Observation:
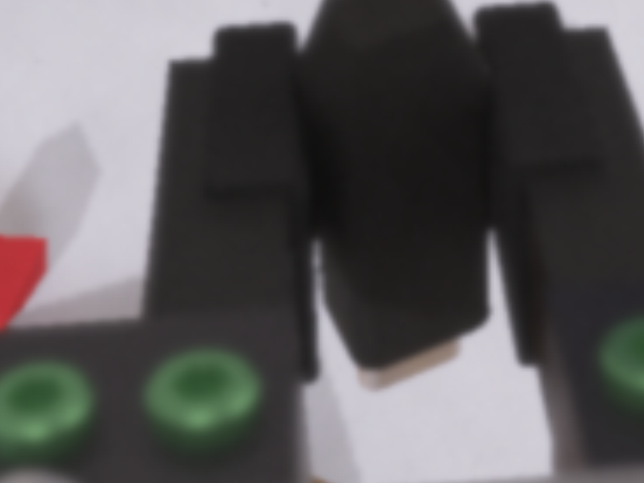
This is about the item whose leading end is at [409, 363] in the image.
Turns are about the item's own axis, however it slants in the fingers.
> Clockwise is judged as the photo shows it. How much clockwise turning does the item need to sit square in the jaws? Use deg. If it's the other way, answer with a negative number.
20

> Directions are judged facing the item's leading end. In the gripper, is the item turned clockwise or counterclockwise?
clockwise
